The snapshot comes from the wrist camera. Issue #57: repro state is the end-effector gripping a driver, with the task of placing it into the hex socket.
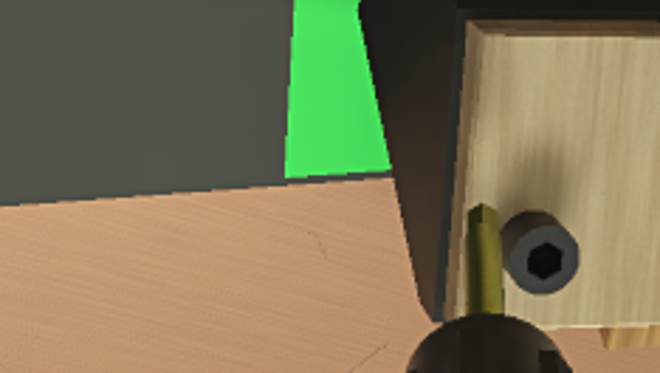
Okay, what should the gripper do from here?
Swing the driver's back end 15° to the right and 2° toward the bottom of the picture, pivoting on its tip. Twist it 6° clockwise, as seen from its back end. Shift the driver 10.4 mm to the right and 8.4 mm toward the bottom of the picture. Then slide it straight in.
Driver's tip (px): (482, 219)
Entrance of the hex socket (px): (545, 260)
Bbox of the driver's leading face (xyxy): [466, 202, 497, 235]
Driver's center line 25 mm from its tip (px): (483, 276)
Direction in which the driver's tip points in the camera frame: [0.00, -0.29, 0.96]
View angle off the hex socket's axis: 27°
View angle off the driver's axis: 18°
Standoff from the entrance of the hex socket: 1.8 mm
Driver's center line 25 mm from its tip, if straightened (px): (531, 280)
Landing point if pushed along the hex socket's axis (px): (478, 215)
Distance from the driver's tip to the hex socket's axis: 13.4 mm
